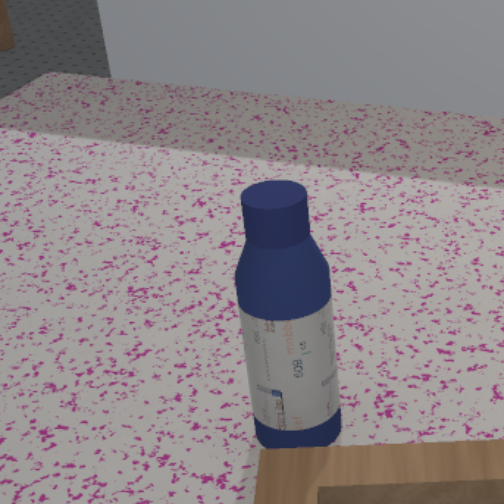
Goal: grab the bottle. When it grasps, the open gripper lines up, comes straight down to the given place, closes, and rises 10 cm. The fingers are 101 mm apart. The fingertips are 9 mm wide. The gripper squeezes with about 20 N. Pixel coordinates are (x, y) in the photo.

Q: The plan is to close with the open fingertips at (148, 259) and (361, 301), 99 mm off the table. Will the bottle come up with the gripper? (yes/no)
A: no
